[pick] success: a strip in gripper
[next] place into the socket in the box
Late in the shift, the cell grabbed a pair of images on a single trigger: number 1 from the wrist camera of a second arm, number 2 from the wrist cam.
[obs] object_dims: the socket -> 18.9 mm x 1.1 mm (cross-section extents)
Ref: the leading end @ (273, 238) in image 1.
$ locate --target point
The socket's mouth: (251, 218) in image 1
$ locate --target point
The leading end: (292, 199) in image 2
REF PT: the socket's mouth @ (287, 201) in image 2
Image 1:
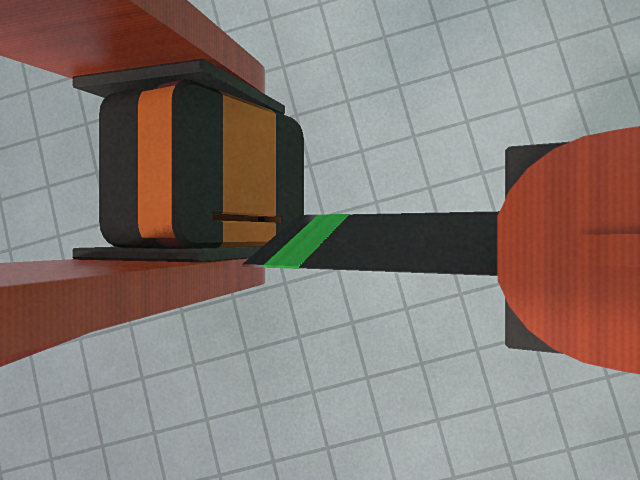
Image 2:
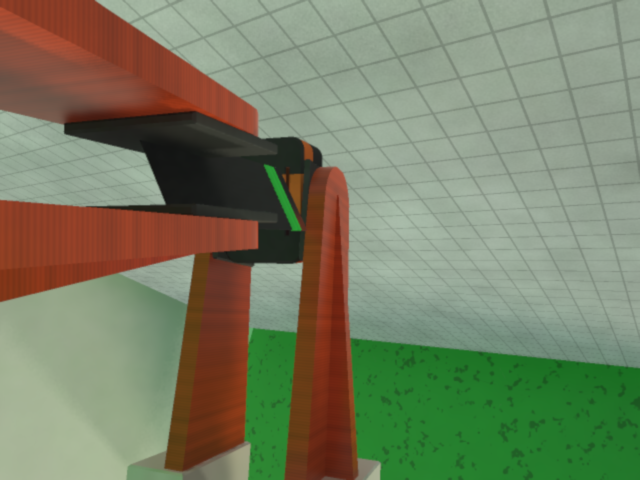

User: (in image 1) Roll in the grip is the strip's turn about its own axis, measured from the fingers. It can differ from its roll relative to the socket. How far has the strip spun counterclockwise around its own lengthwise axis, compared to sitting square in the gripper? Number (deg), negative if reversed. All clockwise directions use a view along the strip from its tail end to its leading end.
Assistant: 26
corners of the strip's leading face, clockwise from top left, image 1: (243, 263), (298, 215), (298, 217), (243, 265)
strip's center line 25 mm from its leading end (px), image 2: (249, 191)
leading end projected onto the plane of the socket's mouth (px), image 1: (251, 238)
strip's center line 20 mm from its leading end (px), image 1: (387, 239)

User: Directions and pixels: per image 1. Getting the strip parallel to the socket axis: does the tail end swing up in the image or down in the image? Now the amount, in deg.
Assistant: 0°
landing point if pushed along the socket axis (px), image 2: (298, 200)

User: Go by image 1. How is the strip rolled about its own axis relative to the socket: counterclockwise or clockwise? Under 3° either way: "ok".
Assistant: counterclockwise

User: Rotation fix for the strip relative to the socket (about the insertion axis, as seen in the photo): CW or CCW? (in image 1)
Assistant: CW
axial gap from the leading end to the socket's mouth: 4 mm
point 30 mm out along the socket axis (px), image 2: (234, 192)
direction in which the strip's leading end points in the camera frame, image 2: [0.33, 0.01, 0.94]
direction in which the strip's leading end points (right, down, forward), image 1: [-0.88, 0.00, 0.48]
